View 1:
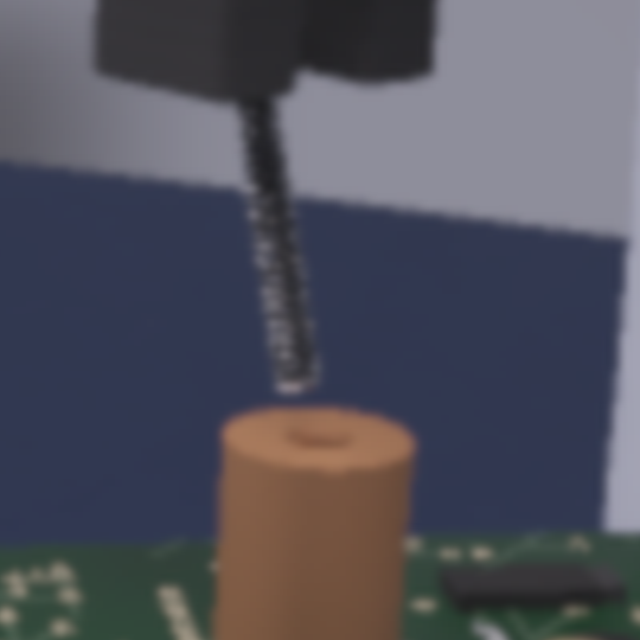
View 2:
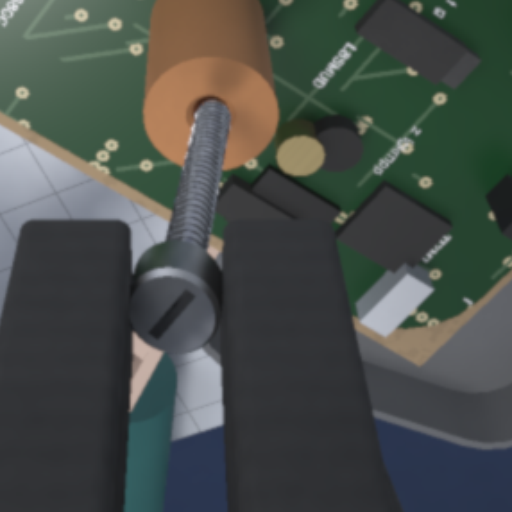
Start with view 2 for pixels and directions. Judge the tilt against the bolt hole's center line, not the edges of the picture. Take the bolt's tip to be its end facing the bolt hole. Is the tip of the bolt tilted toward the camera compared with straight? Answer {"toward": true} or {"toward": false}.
{"toward": false}
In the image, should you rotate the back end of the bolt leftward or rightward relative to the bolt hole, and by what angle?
Rightward, 7°
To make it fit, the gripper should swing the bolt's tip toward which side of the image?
Left
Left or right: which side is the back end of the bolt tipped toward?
Left
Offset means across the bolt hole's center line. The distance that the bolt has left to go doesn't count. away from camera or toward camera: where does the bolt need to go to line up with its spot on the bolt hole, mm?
away from camera, 2.2 mm
